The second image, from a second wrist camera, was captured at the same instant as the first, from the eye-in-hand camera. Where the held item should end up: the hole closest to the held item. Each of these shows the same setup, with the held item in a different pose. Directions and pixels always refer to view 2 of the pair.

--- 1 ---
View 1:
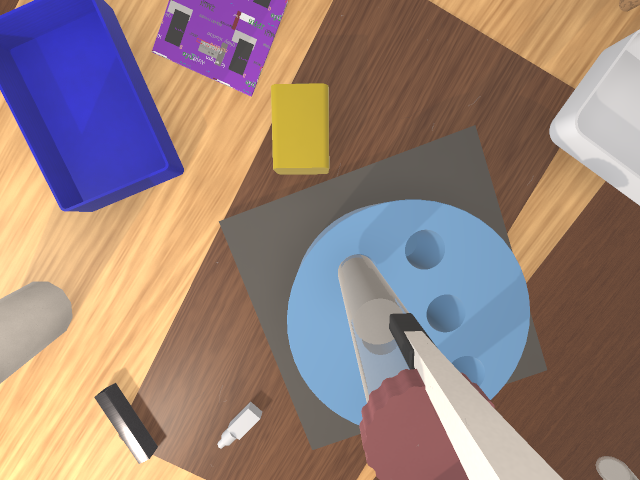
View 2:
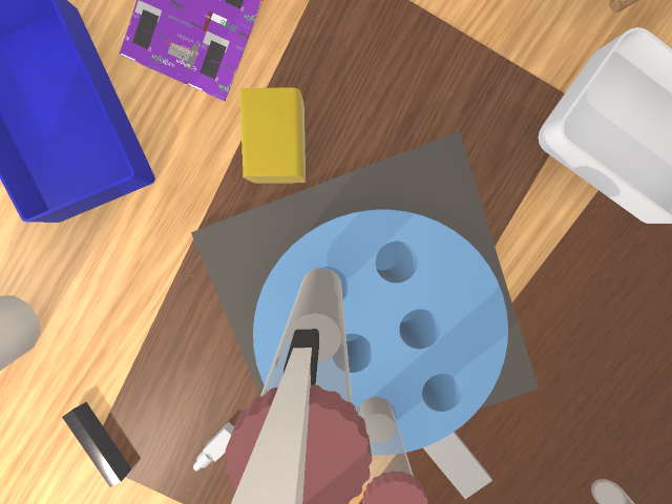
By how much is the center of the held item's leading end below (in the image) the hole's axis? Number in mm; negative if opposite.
-4

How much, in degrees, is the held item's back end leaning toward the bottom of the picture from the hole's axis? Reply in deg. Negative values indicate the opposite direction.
6

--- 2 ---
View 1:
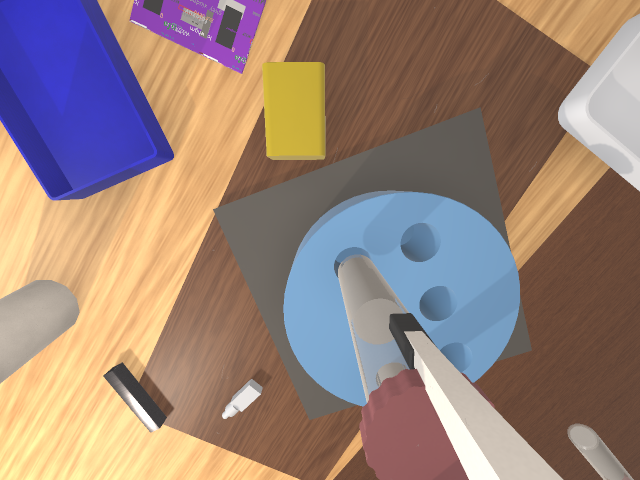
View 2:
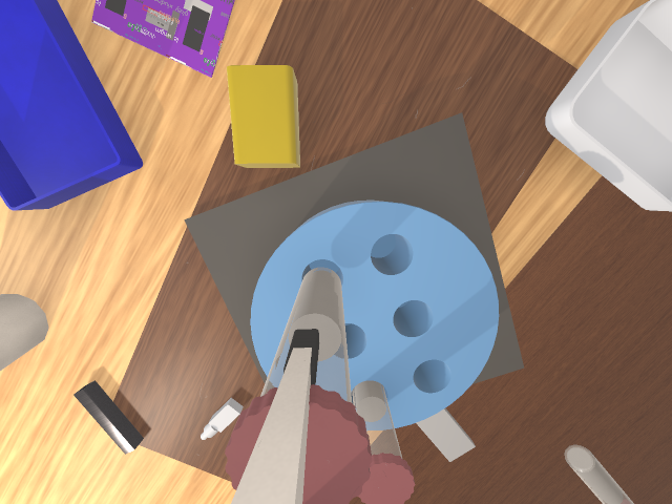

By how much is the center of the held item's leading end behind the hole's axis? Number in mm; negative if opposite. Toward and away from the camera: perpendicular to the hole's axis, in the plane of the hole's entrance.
0

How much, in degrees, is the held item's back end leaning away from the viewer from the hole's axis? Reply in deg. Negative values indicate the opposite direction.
0

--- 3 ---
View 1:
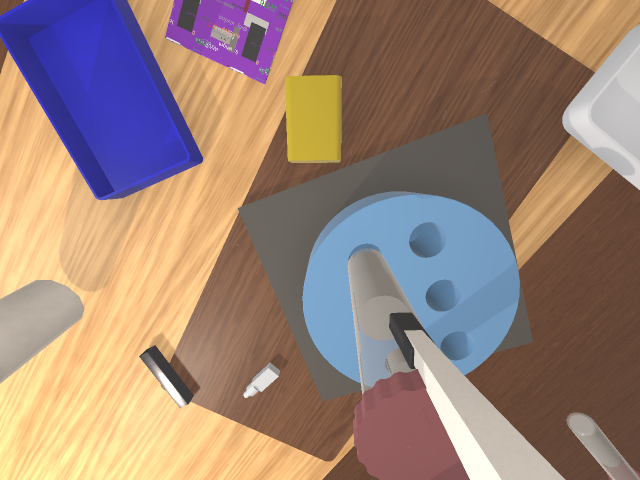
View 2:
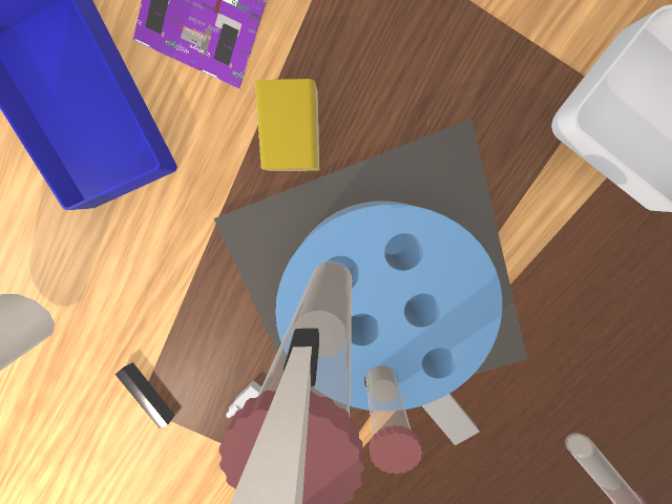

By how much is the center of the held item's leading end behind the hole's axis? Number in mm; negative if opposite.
-8

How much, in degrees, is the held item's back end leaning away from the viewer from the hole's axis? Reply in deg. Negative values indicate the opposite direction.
2

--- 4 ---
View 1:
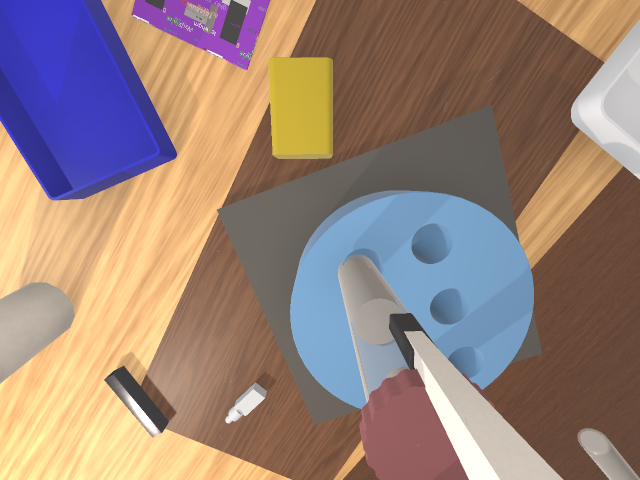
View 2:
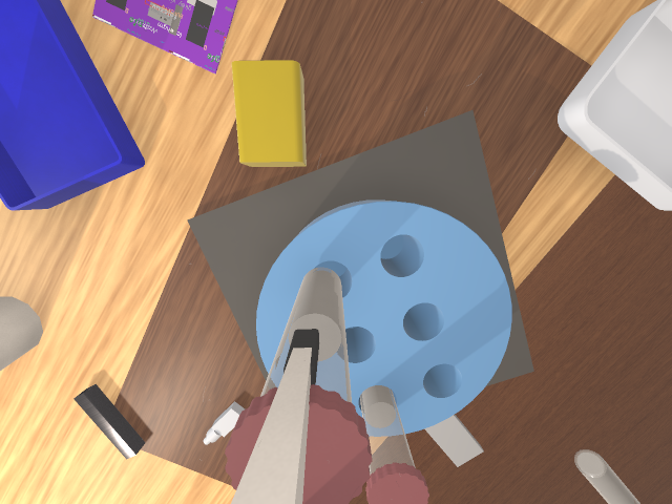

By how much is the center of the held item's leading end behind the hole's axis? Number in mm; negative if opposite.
1

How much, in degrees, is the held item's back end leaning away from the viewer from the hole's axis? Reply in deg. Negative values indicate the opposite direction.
0
